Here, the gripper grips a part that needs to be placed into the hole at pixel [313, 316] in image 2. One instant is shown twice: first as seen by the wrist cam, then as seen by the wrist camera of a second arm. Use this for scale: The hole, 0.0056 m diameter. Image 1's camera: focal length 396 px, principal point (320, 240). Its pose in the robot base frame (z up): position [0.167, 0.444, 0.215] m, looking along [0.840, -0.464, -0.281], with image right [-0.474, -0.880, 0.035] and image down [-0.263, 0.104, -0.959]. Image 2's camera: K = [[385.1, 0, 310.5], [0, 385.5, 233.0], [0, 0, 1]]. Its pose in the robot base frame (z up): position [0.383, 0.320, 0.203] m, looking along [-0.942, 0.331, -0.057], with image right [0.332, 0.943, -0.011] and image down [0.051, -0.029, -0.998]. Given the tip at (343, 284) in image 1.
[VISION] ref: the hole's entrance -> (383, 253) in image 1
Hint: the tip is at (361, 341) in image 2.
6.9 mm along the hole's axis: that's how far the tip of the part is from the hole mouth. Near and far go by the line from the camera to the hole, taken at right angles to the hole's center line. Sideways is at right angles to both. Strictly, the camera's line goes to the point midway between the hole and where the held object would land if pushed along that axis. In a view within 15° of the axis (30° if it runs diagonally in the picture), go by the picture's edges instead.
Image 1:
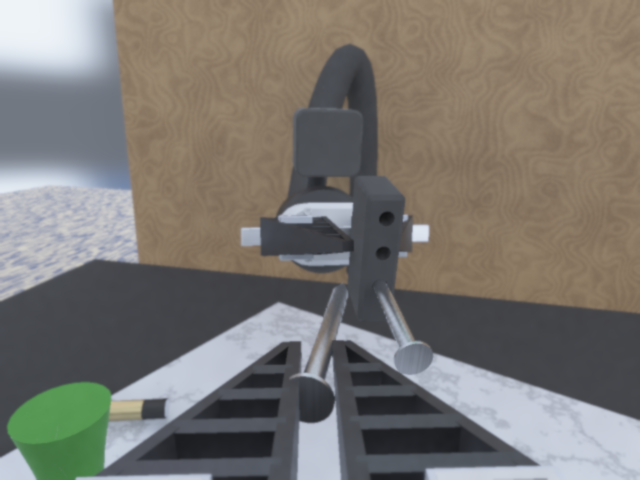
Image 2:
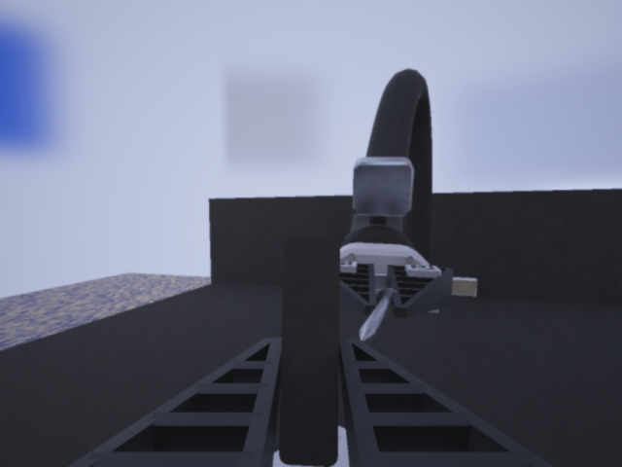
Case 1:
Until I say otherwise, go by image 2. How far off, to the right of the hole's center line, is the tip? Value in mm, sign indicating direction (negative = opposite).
15.1

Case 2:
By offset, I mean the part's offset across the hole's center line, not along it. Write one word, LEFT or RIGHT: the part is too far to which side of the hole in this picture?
RIGHT

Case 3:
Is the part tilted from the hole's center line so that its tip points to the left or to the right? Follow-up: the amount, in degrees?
16° left

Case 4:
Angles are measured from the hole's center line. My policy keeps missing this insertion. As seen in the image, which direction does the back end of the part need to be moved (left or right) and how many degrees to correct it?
Left, 16 degrees

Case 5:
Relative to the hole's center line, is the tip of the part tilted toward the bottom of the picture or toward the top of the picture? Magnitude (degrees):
7° down

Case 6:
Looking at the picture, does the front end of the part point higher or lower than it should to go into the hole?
lower

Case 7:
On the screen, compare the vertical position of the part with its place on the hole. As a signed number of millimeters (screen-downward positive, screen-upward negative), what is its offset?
+8.4 mm

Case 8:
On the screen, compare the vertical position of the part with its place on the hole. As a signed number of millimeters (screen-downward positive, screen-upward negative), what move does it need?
-8.4 mm
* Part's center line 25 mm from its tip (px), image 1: (332, 317)
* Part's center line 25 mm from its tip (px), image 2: (375, 320)
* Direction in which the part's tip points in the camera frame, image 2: [-0.33, 0.05, -0.94]
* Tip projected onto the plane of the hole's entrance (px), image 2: (363, 345)
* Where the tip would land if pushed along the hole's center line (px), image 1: (340, 274)

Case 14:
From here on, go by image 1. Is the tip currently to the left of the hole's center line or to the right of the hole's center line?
Left
